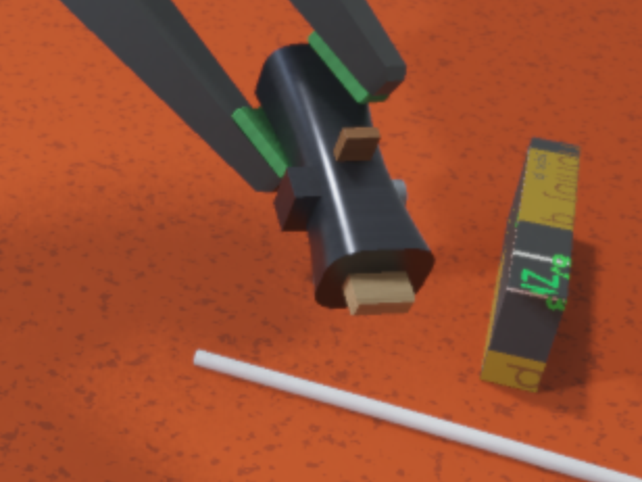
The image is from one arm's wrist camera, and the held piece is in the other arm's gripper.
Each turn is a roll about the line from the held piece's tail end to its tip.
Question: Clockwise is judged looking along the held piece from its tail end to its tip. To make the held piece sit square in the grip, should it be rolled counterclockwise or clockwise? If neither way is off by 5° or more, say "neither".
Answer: counterclockwise
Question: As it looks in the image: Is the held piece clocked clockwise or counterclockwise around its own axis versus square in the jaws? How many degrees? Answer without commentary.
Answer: 31.5° counterclockwise
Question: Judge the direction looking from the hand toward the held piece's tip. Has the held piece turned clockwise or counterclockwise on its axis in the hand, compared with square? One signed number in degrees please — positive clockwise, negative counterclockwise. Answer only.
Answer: 31.5
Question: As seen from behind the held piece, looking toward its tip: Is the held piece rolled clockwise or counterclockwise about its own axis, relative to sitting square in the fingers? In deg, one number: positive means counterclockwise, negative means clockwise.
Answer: -31.5
